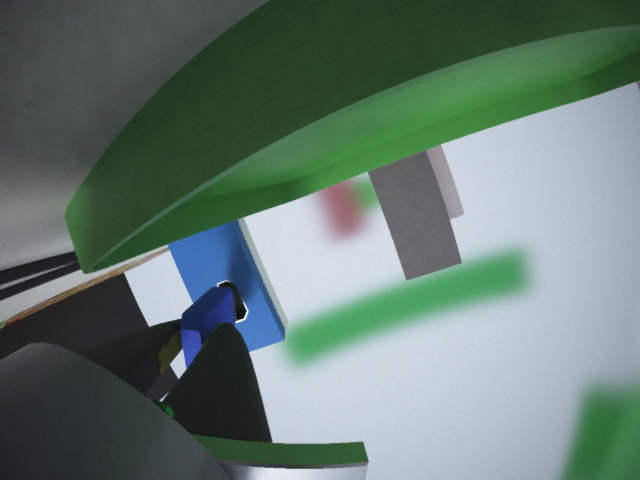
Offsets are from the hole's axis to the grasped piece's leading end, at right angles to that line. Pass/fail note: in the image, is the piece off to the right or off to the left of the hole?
Off to the left
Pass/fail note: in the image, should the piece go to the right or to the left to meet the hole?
To the right
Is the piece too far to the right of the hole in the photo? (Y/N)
N
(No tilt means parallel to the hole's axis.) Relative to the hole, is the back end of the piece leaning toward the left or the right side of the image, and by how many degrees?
Toward the left side, 2 degrees
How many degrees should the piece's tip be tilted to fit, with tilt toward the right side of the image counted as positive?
-2°
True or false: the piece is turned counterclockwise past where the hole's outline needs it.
False
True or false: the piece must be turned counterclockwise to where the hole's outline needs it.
True
